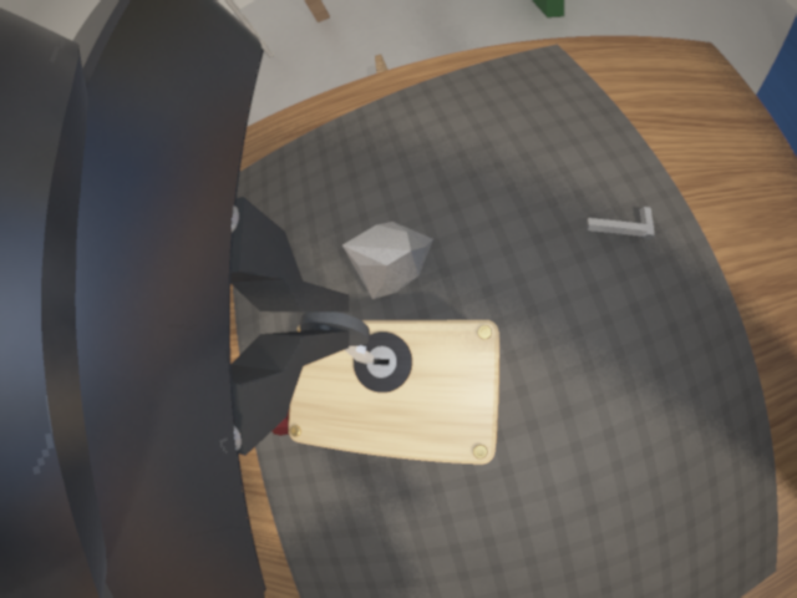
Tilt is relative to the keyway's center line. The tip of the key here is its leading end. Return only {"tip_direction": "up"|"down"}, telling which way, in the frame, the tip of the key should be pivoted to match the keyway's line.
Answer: {"tip_direction": "up"}
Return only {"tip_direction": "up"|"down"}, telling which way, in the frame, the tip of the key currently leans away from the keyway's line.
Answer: {"tip_direction": "down"}
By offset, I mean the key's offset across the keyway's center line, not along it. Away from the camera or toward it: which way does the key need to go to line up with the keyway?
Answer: toward
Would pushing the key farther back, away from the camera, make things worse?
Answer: Yes
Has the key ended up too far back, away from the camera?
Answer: Yes
